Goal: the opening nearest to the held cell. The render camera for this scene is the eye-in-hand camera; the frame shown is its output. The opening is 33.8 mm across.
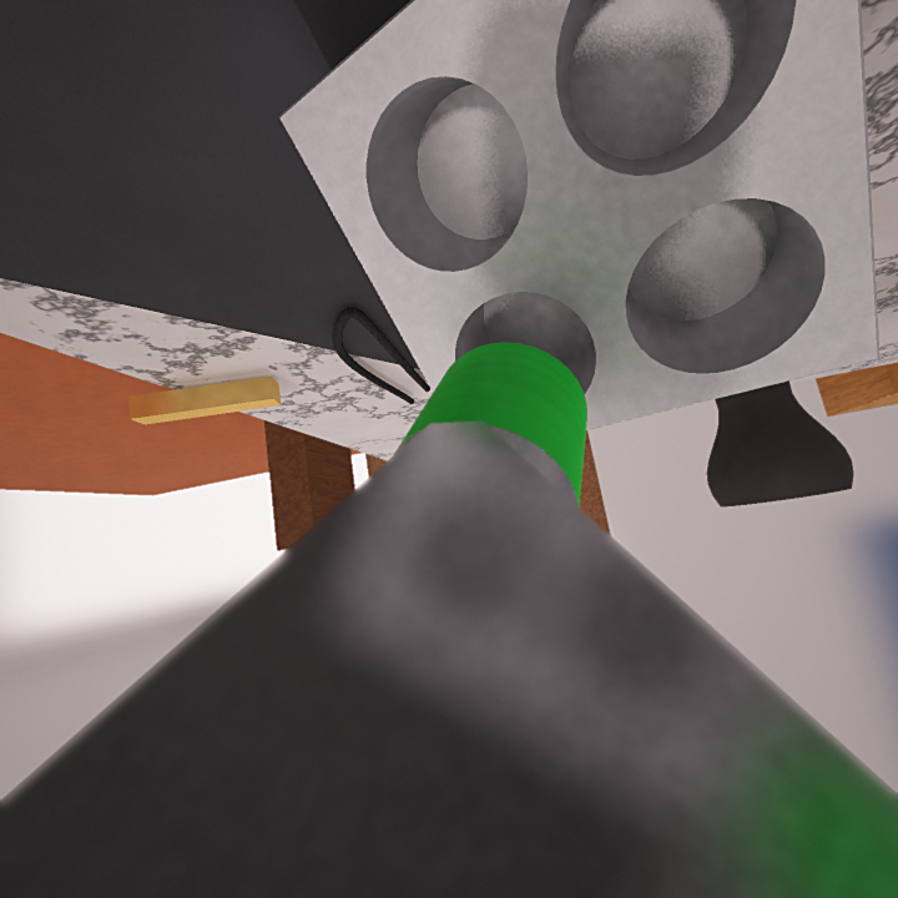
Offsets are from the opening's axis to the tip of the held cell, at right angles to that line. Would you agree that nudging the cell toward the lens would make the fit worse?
No
